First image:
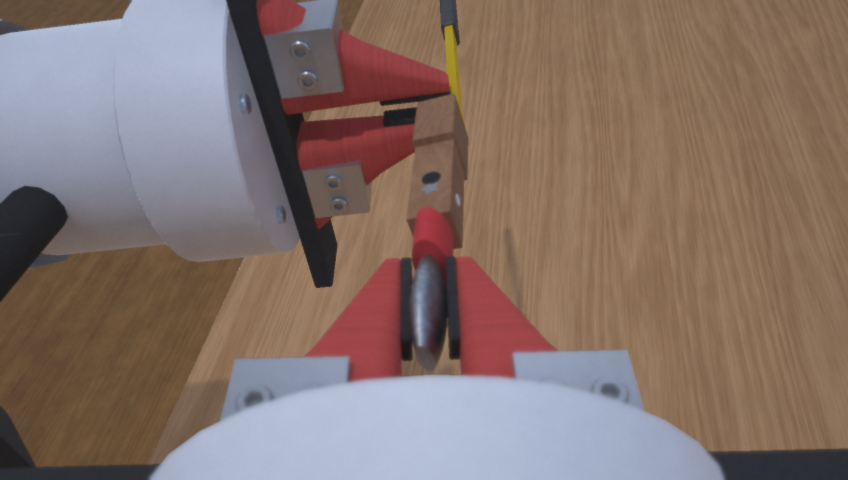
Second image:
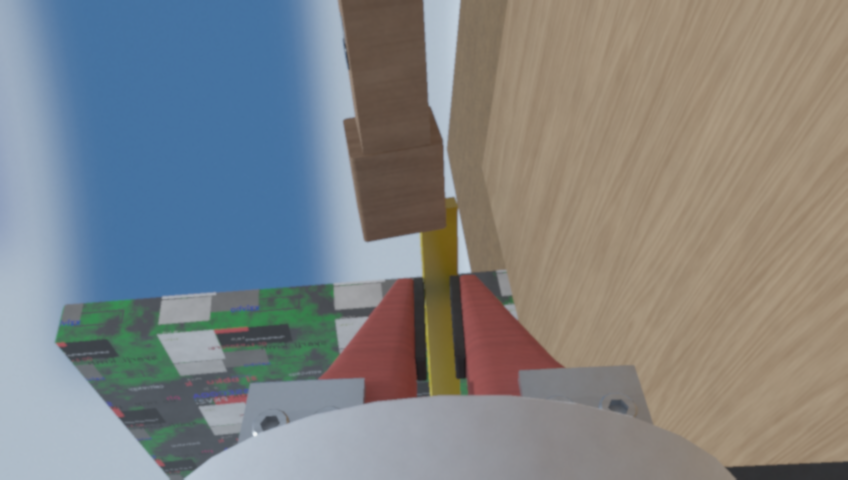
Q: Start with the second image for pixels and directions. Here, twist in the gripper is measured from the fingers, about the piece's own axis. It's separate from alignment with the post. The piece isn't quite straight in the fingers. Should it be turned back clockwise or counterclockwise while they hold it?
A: It should be turned back clockwise, 15 degrees.

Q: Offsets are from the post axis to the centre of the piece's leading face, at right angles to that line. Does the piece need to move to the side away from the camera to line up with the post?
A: Yes

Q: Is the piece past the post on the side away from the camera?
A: No

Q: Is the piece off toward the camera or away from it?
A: toward

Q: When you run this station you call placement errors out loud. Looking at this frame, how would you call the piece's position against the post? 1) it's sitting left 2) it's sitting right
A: 1

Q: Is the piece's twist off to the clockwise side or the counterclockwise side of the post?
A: counterclockwise

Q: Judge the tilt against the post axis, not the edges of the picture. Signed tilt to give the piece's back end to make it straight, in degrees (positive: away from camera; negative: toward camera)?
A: +3°

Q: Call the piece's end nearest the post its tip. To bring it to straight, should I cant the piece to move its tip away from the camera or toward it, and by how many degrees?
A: Tip toward the camera, 3°

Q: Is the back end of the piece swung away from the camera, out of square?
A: No
